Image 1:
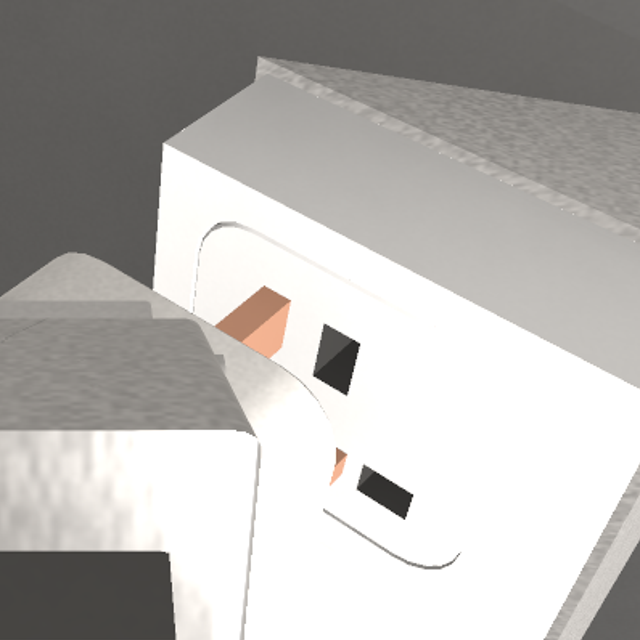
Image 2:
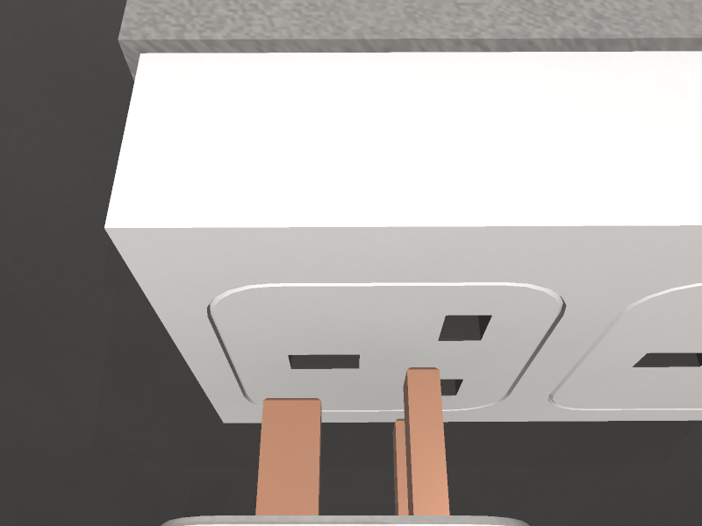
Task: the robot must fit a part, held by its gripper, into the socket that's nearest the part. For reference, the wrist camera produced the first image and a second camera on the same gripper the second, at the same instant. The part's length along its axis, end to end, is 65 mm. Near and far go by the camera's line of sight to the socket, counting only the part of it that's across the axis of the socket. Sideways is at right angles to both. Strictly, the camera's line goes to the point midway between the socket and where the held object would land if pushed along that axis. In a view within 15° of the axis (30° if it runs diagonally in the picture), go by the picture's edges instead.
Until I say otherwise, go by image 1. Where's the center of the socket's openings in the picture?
[326, 401]
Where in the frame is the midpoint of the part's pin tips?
[267, 357]
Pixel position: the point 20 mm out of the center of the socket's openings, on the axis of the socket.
[231, 488]
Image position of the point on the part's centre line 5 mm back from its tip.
[244, 378]
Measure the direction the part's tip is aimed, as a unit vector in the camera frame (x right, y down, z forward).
[0.68, -0.55, 0.49]
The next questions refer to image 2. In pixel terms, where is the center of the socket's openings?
[380, 361]
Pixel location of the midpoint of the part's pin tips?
[346, 401]
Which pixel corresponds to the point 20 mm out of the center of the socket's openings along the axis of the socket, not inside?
[385, 520]
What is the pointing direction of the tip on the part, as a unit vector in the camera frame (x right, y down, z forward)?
[0.00, -0.87, 0.49]
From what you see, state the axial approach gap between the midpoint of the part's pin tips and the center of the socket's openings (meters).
0.0029
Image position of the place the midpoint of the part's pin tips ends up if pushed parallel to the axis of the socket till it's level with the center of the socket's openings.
[346, 381]
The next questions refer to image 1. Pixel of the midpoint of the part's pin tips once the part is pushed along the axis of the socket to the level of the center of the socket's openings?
[281, 346]
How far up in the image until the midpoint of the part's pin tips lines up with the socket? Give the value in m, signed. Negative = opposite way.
-0.0092
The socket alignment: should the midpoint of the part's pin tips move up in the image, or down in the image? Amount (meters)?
0.0092 m down
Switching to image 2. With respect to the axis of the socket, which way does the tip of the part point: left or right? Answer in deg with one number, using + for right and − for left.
0
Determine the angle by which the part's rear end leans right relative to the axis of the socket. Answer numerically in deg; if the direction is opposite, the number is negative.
0
